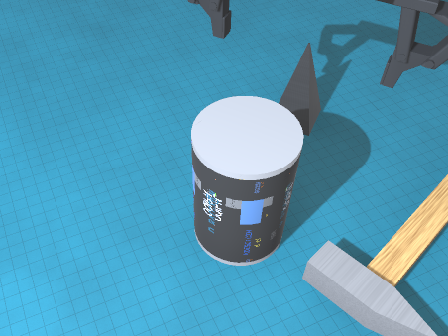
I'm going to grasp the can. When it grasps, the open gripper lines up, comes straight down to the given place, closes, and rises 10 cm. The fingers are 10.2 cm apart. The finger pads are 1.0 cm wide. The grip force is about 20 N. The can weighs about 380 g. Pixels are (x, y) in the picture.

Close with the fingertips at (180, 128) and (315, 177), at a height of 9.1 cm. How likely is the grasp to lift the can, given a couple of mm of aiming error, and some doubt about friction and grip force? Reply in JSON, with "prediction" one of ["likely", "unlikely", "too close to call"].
{"prediction": "likely"}
